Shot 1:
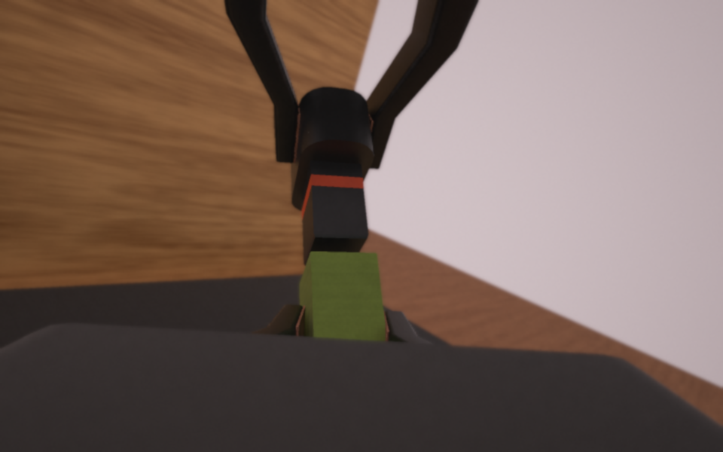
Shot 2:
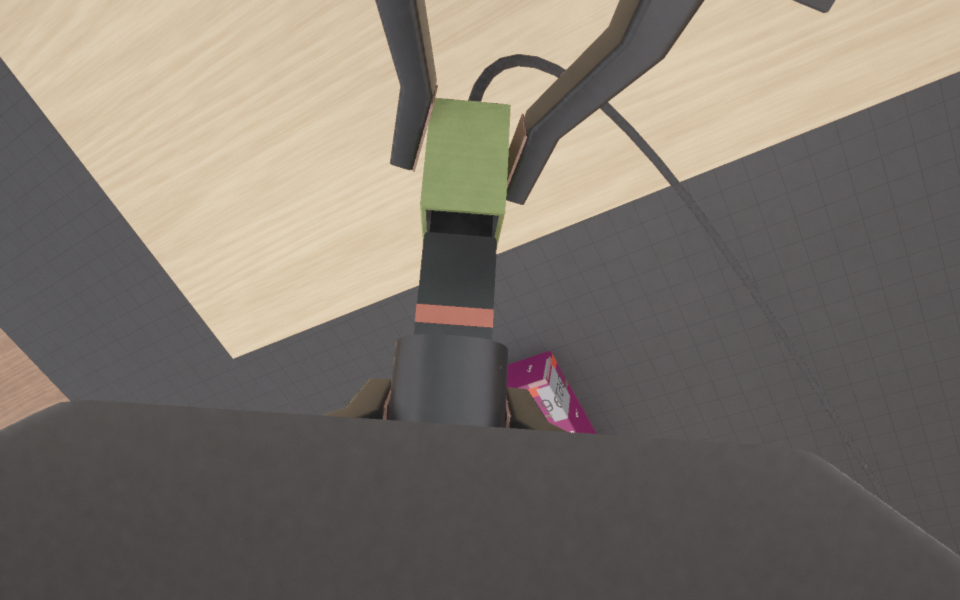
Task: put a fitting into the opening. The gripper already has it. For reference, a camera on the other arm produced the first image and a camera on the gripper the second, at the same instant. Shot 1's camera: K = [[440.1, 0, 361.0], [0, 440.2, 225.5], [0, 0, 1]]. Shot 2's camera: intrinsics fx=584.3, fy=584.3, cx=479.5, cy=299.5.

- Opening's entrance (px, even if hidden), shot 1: (335, 268)
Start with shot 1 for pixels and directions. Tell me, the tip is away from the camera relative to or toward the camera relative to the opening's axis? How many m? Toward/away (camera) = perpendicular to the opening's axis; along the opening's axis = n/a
0.0000 m
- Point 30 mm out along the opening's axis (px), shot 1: (330, 187)
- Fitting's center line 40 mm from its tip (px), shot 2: (446, 416)
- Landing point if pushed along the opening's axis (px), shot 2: (460, 233)
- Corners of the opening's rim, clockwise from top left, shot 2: (425, 209), (499, 215), (490, 254), (427, 249)
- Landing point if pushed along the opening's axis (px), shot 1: (335, 268)
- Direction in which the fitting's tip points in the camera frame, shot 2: [0.06, -0.95, 0.32]
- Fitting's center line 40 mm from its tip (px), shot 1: (327, 152)
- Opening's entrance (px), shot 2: (460, 233)
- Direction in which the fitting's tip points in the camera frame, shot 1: [0.09, 0.89, -0.45]
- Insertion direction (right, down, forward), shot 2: [0.06, -0.95, 0.32]
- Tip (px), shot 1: (334, 253)
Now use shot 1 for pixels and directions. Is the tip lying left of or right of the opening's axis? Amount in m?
0.0000 m
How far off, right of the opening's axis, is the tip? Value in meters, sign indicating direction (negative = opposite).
0.0000
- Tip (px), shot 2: (459, 253)
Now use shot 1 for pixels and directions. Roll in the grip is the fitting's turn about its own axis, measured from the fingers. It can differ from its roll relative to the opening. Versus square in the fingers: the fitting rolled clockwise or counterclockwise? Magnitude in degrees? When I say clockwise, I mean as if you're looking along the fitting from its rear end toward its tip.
0°
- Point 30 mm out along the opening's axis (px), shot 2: (452, 350)
